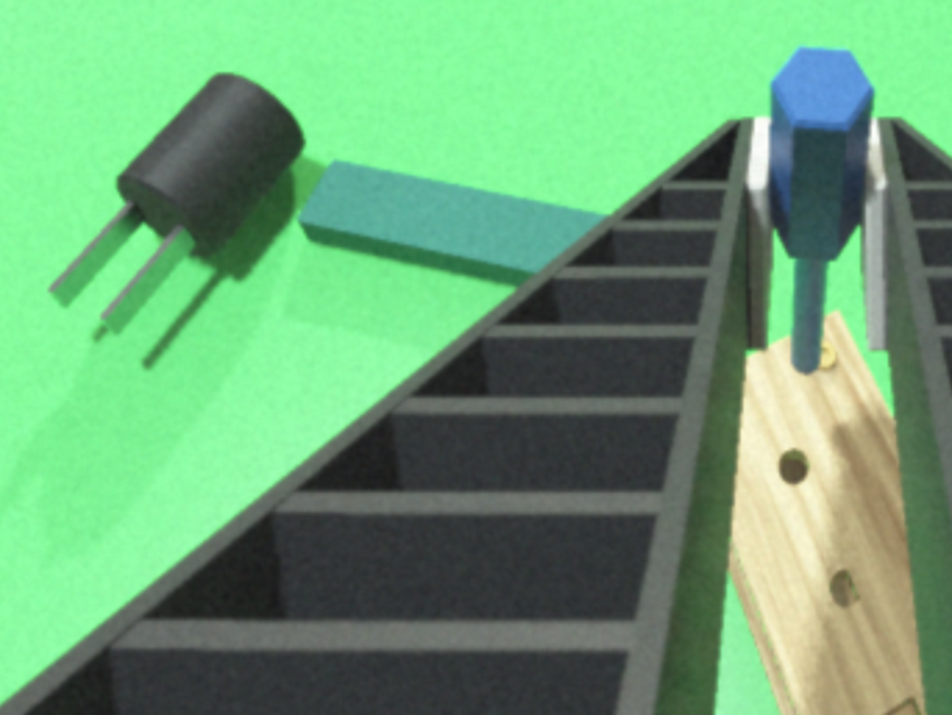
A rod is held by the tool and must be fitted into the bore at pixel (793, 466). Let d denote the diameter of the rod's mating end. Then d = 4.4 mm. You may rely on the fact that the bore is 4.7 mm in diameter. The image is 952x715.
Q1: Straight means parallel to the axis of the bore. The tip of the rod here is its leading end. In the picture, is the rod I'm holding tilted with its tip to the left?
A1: Yes

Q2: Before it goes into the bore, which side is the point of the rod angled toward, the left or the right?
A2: It's angled toward the left.

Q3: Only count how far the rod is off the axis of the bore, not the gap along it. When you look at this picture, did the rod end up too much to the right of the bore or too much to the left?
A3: right

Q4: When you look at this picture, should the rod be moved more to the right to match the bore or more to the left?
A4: left

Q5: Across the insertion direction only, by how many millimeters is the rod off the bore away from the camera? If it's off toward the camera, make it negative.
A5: +6.1 mm

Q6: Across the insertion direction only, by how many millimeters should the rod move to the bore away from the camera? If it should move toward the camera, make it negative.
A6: -6.1 mm
